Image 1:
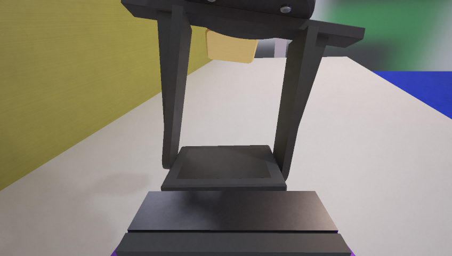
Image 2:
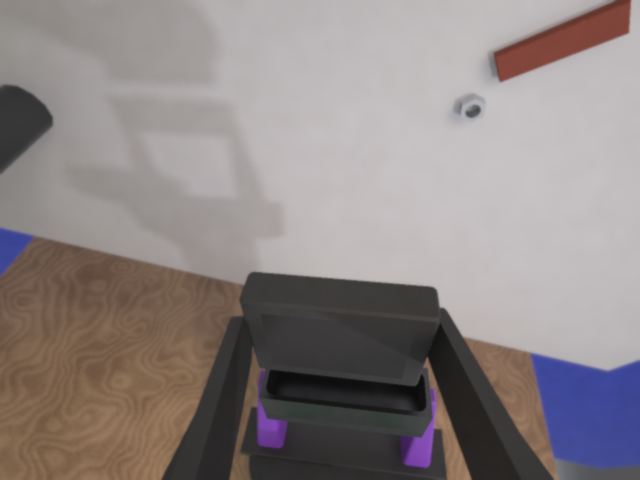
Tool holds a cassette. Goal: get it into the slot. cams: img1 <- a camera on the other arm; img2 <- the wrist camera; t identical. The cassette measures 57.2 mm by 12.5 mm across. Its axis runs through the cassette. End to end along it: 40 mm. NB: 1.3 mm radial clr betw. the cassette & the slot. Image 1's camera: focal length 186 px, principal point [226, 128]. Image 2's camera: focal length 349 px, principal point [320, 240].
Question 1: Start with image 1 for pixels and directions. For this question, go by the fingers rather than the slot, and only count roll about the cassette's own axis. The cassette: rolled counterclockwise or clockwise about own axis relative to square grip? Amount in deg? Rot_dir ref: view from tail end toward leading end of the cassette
9 degrees clockwise
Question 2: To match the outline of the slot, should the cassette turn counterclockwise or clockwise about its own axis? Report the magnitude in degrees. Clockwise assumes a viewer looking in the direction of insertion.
1 degree counterclockwise
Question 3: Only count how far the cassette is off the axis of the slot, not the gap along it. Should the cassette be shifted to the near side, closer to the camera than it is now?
Yes
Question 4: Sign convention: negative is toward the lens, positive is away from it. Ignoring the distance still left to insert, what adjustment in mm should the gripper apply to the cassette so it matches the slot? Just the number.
-3.2
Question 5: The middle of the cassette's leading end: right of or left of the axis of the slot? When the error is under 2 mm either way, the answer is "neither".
left
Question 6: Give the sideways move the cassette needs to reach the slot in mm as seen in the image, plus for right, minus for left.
+3.3 mm
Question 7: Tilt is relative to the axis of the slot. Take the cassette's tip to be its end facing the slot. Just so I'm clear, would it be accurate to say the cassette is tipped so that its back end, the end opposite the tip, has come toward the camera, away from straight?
No
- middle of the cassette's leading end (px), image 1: [223, 196]
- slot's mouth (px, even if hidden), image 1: [231, 208]
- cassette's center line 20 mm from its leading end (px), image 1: [224, 171]
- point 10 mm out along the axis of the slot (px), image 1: [231, 191]
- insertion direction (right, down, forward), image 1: [-0.02, 0.40, -0.92]
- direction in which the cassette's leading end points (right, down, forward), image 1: [-0.02, 0.36, -0.93]
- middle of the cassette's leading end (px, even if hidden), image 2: [337, 361]
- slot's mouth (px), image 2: [345, 382]
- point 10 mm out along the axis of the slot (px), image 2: [346, 371]
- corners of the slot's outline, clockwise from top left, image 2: [272, 356], [423, 371], [427, 412], [264, 393]
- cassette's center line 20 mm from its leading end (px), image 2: [337, 331]
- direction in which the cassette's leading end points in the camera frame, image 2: [0.02, 0.73, 0.68]
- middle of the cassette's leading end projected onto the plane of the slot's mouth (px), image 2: [337, 373]
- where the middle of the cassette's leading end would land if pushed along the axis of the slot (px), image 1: [222, 214]
